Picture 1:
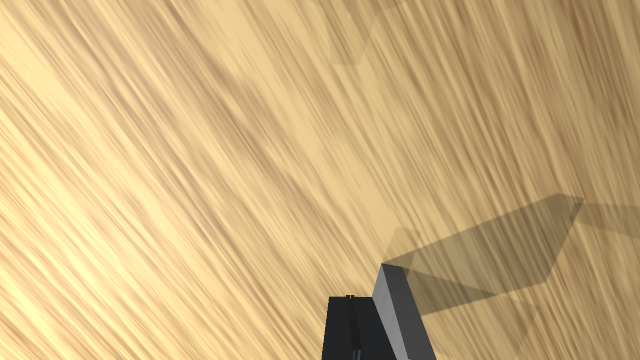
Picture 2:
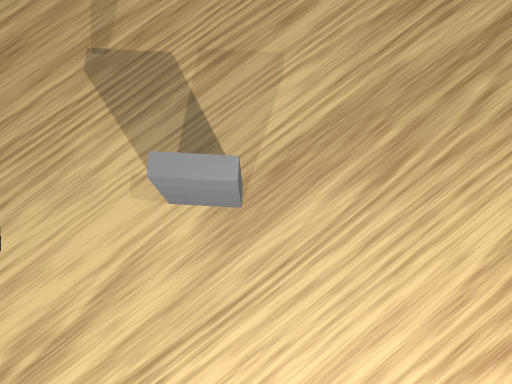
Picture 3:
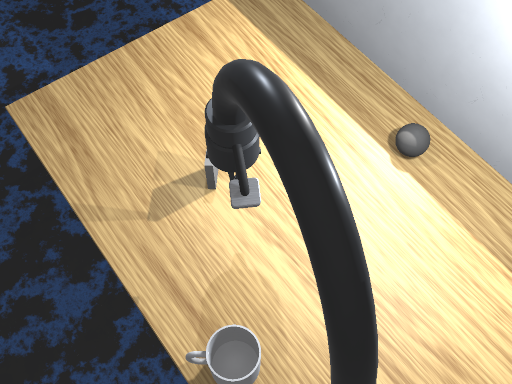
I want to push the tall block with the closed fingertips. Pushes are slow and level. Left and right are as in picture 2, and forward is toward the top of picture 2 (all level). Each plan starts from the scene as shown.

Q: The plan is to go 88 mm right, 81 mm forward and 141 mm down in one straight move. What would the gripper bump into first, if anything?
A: The tall block

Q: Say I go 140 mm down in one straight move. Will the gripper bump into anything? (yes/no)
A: no
